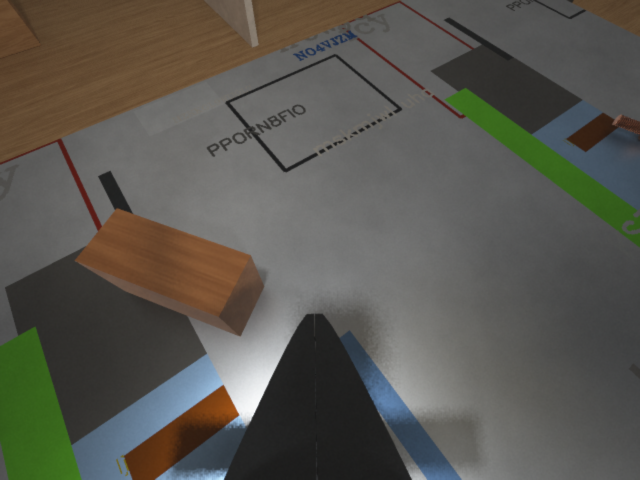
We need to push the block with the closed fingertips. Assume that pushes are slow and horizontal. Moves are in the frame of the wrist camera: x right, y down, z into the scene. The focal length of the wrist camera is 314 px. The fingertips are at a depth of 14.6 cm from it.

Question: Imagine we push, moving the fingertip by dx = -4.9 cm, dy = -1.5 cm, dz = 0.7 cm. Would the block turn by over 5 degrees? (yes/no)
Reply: no
